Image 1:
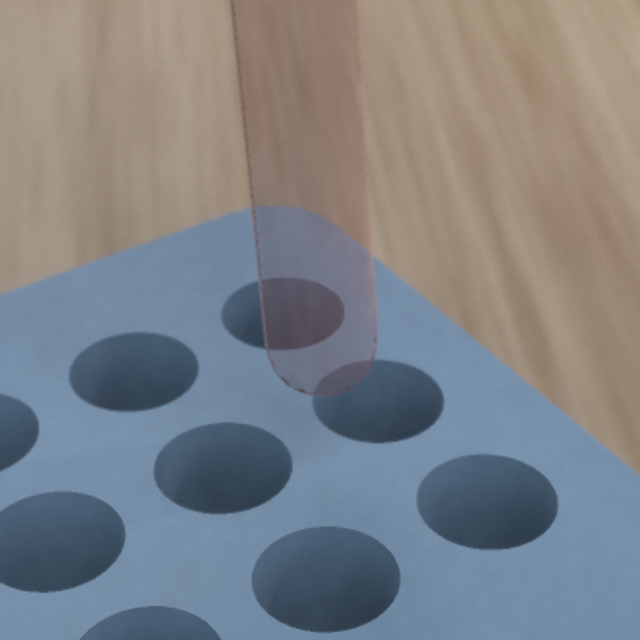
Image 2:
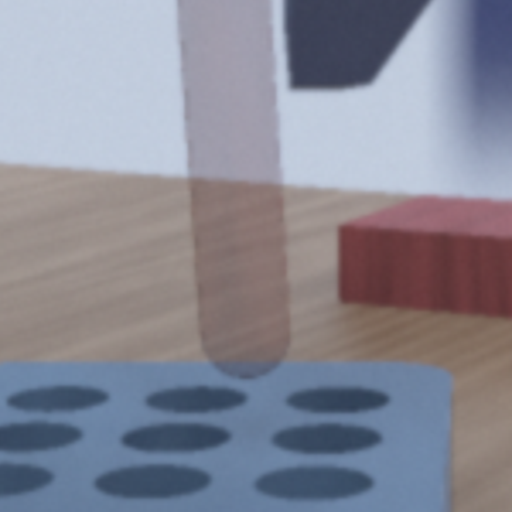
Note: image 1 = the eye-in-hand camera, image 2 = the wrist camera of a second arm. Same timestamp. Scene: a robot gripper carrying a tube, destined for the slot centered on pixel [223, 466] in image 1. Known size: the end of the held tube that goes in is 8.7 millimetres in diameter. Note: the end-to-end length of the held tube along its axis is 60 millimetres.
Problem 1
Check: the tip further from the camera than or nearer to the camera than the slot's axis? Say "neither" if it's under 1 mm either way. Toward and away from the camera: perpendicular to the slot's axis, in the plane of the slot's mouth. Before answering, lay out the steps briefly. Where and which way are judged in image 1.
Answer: Image 1: tip at (324, 383), slot at (223, 466)
Image 2: tip at (248, 376), slot at (176, 437)
Let g be the gap along the axis, d the offset away from image 1's camera, and s the offset to the right in image 1
s ≈ 8.3 mm
In image 1 it looks 6.0 mm out along the axis: 0.76 g + 0.65 d - 0.02 s = 6.0
In image 2 it looks 7.2 mm across the axis (right is positive): 0.63 d + 0.77 s = 7.2
Solving: g = 7.0 mm, d = 1.3 mm
=> further
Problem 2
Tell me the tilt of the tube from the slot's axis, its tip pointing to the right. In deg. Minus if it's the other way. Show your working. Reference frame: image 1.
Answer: Tip at (324, 383)
30 mm back along its center line: (297, 43)
If it were straight, that would be at (319, 43)
The difference has a component of 22.5 px to the left
At about 14.45 px/mm, that's 22.5 / 14.45 = 1.6 mm
Its top leans asin(1.6 / 30) = 3° that way, so its tip points to the right
=> 3
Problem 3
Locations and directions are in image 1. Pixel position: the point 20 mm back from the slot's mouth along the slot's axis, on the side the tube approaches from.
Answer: (211, 261)
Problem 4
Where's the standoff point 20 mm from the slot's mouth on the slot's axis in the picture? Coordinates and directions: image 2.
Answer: (169, 239)
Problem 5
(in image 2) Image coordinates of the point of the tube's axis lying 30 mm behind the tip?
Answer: (227, 64)
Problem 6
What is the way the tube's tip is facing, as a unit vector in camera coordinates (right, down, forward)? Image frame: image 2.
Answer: [0.07, 0.96, 0.25]
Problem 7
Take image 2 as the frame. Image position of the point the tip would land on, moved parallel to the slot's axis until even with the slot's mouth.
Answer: (250, 446)
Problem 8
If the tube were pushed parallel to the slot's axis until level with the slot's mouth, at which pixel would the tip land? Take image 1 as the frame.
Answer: (326, 452)
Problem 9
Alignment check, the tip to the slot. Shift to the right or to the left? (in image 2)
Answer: left
